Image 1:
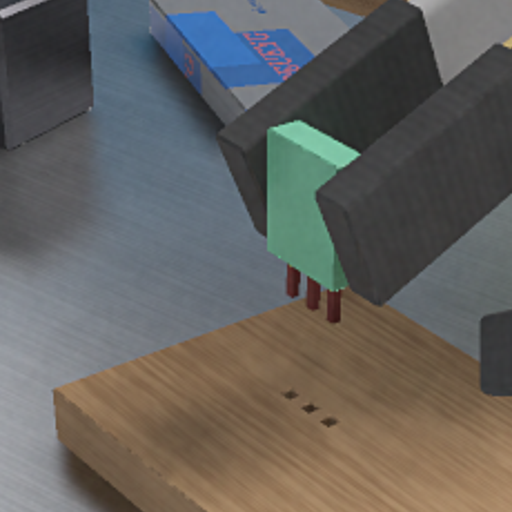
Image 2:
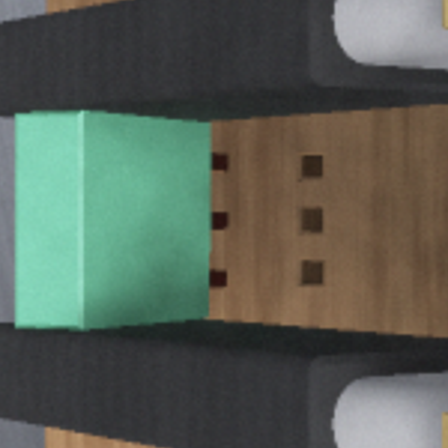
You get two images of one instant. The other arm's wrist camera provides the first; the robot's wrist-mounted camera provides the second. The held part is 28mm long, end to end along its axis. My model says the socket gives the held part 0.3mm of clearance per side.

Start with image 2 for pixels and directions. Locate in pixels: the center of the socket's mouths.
[311, 219]
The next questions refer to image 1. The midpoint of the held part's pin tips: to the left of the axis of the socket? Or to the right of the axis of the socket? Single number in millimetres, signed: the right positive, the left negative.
0.0
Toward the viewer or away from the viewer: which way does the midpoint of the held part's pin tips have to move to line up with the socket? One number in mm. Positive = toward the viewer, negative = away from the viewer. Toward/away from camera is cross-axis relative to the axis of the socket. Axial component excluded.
-0.1
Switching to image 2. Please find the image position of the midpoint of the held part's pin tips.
[219, 220]
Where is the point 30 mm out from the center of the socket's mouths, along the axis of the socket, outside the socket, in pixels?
[158, 219]
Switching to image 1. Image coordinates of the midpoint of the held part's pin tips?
[312, 307]
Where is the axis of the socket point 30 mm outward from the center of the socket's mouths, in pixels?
[314, 245]
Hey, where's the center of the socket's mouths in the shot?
[309, 407]
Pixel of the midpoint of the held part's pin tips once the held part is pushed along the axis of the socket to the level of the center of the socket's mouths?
[310, 407]
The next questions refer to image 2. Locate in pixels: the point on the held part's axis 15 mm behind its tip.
[133, 220]
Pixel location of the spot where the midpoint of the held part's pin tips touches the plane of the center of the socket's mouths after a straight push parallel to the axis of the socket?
[310, 220]
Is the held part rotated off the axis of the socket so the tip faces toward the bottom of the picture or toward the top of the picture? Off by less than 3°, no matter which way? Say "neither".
neither
